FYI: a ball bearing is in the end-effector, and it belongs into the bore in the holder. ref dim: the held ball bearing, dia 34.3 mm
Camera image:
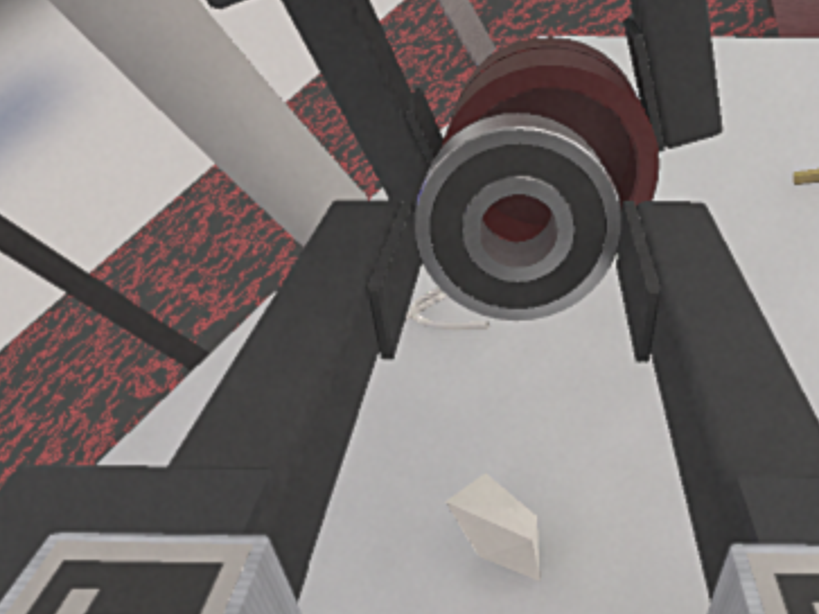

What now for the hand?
Tilt the ball bearing's back end 3.3 degrees left and 8.9 degrees away from the camera, pivoting on its leading end. Shift the ball bearing 6.1 mm right. Then guide it straight in.

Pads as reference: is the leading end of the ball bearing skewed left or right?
left

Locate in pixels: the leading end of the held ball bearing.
(516,209)

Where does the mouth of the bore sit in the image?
(548,177)

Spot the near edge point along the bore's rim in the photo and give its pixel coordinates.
(550,90)

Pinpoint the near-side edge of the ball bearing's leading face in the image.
(515,113)

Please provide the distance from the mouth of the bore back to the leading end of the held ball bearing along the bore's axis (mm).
13.3 mm

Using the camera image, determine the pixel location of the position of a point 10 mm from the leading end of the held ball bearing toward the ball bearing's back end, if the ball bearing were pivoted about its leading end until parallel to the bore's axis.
(514,237)

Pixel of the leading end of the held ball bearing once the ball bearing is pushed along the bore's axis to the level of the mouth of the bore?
(518,177)

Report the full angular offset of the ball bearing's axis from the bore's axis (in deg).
9.5 degrees
